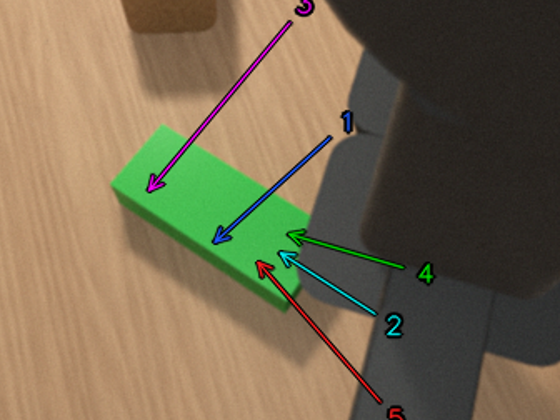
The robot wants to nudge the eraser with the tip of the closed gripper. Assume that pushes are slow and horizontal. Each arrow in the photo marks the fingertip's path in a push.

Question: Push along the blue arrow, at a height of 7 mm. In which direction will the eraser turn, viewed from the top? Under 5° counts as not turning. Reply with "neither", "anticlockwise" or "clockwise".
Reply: clockwise
